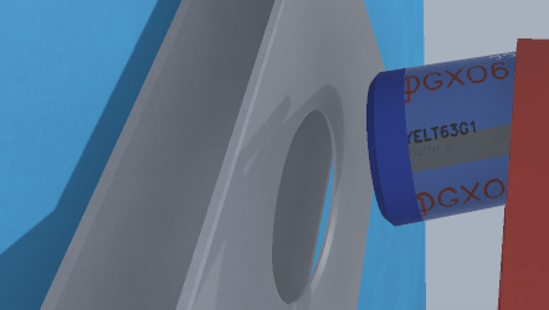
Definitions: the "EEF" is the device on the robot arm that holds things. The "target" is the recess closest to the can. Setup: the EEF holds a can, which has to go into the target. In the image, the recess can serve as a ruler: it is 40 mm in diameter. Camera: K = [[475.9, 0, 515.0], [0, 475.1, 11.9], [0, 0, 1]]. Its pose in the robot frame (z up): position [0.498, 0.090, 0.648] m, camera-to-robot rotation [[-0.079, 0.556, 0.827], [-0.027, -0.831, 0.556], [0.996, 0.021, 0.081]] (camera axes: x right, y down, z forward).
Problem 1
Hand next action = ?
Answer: Swing the can's rear end 10° toward the bottom of the picture, pivoting on its leading end. Move the can 11.7 mm toward the bottom of the picture and 7.9 mm to the near side. Then slide it straight in.
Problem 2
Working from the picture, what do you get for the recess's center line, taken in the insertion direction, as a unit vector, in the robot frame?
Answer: [0.00, 0.00, -1.00]
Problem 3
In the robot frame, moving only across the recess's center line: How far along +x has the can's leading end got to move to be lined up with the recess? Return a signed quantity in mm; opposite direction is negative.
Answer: -4.5
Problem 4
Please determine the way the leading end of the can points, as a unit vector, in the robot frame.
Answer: [0.04, -0.17, -0.99]
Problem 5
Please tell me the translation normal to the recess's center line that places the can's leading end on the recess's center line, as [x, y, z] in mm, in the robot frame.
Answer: [-4.5, -13.4, 0.0]
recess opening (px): (313, 200)
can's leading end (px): (381, 147)
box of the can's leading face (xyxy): [366, 81, 393, 218]
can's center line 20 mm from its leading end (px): (460, 133)
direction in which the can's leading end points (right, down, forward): [-0.98, 0.14, -0.14]
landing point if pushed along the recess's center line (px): (329, 147)
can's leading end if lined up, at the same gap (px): (370, 199)
